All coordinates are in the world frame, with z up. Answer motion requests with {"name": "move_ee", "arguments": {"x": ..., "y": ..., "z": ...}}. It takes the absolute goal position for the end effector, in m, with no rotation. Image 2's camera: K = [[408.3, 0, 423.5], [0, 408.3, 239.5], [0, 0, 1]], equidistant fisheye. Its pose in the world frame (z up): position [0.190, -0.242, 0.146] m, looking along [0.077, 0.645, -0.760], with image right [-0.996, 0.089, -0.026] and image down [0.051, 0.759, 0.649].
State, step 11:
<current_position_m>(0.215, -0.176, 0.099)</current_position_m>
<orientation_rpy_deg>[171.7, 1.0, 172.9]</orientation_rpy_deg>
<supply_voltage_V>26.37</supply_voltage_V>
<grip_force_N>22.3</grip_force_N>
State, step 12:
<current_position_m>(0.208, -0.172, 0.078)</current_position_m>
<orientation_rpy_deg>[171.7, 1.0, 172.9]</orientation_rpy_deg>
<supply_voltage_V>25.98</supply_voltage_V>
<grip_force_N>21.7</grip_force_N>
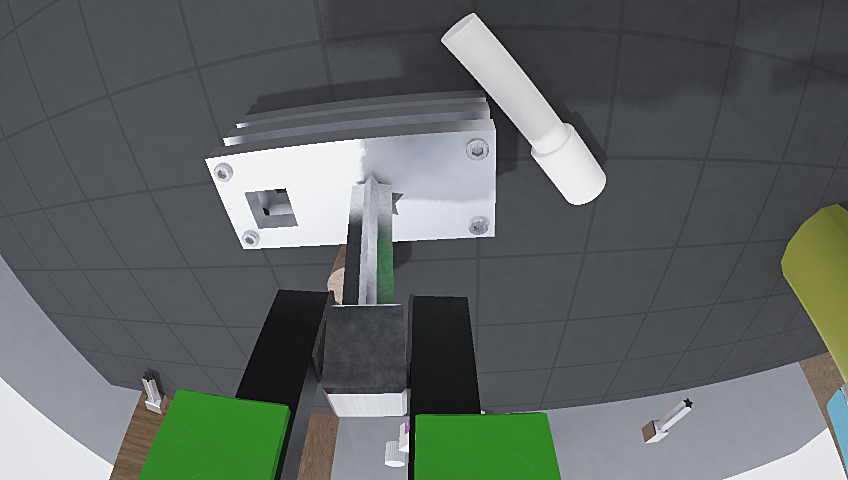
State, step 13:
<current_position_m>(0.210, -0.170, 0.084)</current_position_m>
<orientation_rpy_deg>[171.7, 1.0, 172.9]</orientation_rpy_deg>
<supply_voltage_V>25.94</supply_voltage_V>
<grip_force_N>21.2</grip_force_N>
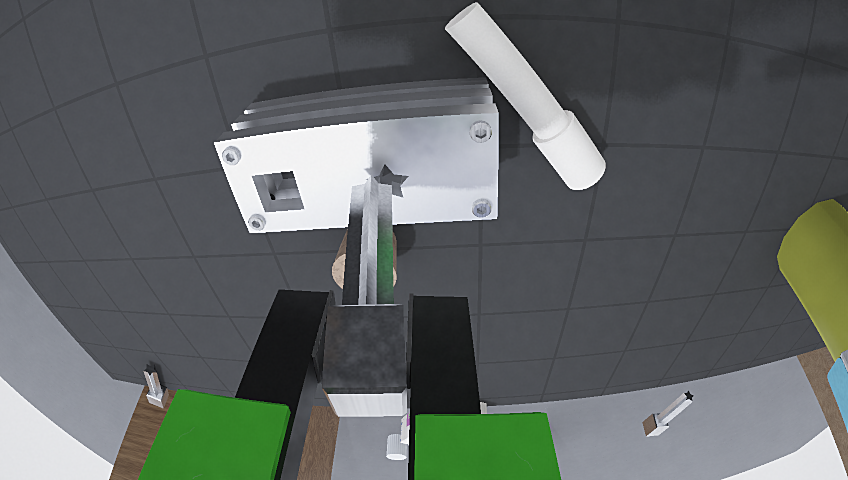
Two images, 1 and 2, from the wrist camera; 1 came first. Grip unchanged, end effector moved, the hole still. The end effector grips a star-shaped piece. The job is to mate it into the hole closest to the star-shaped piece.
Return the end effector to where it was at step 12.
{"name": "move_ee", "arguments": {"x": 0.208, "y": -0.172, "z": 0.078}}

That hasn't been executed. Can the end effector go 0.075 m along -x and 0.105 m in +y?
{"name": "move_ee", "arguments": {"x": 0.135, "y": -0.065, "z": 0.084}}
